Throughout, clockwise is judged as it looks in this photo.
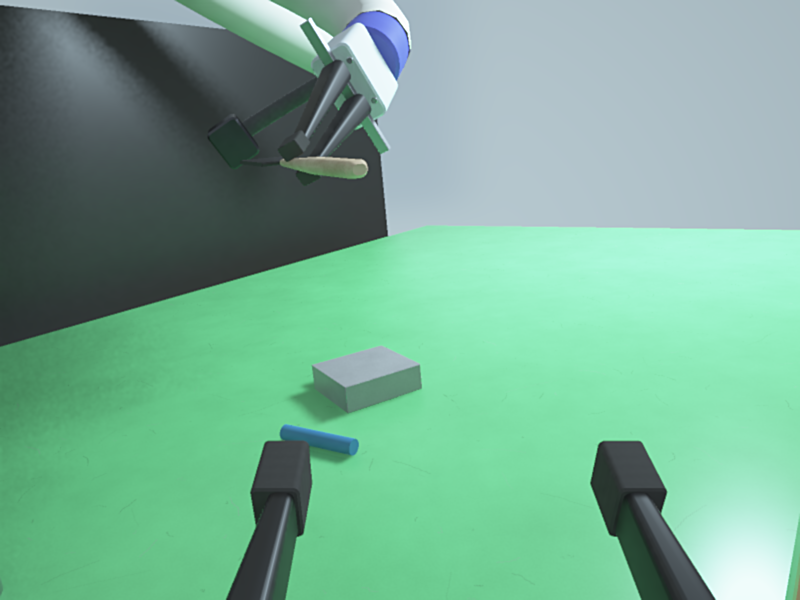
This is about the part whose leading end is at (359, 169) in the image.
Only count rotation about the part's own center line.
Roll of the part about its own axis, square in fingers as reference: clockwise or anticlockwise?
Clockwise
